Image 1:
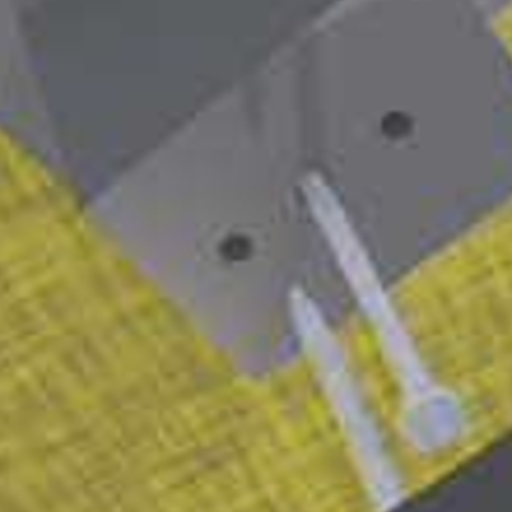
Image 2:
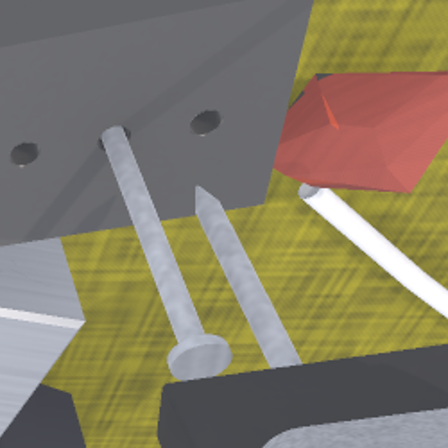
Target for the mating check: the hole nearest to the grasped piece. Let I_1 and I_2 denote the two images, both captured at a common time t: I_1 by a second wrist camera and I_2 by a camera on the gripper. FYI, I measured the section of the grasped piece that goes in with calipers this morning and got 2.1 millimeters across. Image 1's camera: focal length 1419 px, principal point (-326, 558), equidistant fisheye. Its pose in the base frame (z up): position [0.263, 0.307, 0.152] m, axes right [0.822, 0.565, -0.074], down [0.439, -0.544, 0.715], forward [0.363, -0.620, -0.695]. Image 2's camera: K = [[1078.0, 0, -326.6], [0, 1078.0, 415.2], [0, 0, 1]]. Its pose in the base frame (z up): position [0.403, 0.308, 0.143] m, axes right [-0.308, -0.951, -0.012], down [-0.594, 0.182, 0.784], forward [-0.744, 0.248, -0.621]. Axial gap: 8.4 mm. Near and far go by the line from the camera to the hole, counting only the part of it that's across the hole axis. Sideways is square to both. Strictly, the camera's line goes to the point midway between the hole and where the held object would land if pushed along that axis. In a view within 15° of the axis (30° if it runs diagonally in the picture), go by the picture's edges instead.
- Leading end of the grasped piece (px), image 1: (293, 286)
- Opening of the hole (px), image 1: (236, 249)
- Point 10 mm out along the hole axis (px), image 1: (266, 322)
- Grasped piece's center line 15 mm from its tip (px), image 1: (354, 422)
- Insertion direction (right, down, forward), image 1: [0.07, -0.71, 0.70]
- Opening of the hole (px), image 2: (206, 123)
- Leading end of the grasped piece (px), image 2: (197, 186)
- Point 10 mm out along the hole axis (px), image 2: (239, 192)
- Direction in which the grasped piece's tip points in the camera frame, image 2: [0.03, -0.74, 0.67]
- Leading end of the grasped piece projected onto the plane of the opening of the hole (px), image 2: (171, 129)
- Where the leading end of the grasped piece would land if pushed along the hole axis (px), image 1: (265, 226)
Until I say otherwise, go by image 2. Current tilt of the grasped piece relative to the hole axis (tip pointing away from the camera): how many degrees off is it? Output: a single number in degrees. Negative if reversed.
3
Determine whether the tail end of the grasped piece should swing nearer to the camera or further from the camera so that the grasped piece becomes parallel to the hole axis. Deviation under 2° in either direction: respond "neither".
Further
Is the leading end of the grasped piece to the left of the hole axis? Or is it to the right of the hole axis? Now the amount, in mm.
Left, 2.8 mm
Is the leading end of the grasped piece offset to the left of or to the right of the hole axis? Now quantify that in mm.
Left, 2.8 mm
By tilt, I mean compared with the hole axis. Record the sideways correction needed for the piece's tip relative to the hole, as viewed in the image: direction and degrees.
Right, 2°
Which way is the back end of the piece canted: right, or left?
It's canted right.
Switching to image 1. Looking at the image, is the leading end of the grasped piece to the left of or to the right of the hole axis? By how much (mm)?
Right, 3.0 mm
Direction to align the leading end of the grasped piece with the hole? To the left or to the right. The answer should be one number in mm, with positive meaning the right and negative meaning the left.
-3.0
